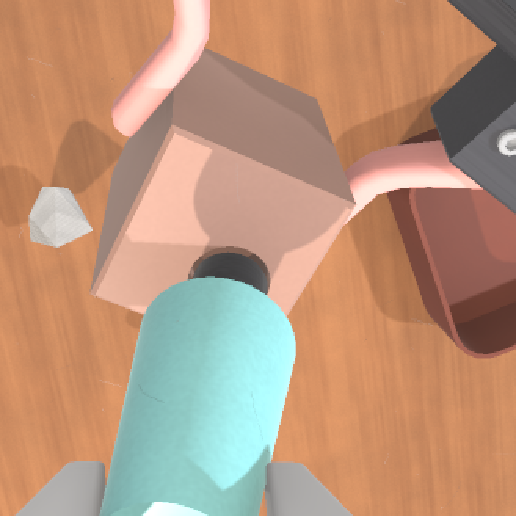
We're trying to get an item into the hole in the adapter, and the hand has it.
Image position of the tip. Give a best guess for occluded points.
(230, 283)
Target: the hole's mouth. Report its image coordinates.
(228, 282)
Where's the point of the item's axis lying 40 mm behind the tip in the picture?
(189, 467)
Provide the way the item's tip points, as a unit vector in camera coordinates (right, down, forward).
[0.15, -0.47, 0.87]
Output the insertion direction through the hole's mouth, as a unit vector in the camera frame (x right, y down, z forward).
[-0.01, -0.48, 0.88]
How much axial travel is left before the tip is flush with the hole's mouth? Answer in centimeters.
0.10 cm
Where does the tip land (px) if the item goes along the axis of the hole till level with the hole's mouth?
(230, 279)
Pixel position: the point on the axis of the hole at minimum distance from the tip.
(229, 285)
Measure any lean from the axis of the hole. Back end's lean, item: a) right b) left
b
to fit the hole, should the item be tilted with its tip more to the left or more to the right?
left
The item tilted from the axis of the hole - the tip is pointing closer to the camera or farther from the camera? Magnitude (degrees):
farther, 1°
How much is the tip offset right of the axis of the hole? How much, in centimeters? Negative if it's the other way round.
0.02
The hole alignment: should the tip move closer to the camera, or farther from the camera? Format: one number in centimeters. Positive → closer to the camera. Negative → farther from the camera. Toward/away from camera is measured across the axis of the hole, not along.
-0.05
